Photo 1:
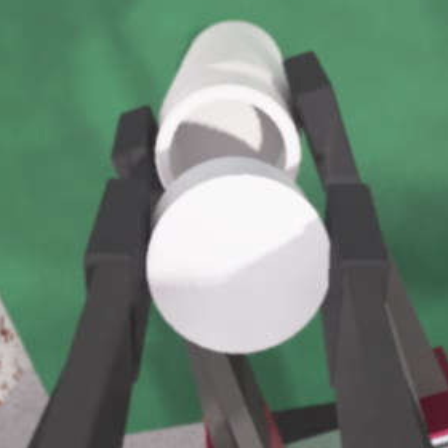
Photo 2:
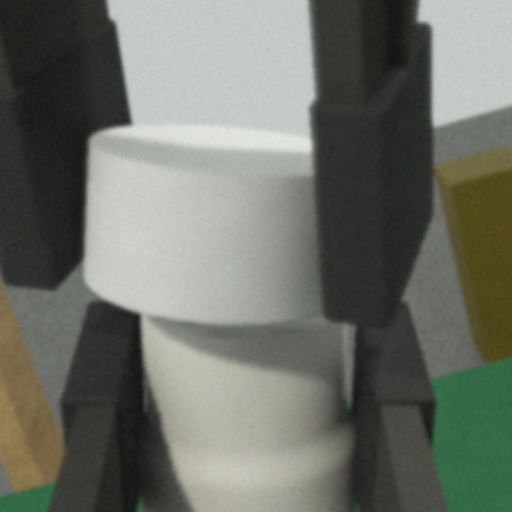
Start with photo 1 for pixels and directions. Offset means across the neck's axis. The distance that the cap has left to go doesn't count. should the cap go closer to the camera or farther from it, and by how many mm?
closer to the camera, 14 mm
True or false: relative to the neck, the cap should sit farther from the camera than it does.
False
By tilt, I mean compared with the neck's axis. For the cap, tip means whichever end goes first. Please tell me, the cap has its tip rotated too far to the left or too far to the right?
Too far to the left.
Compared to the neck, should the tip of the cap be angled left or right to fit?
Right.
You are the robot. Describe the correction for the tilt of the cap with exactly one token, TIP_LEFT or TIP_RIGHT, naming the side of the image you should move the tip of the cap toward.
TIP_RIGHT
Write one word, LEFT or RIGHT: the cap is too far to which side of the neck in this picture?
RIGHT
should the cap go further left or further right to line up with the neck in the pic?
further left
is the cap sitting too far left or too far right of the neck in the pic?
too far right
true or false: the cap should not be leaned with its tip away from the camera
true
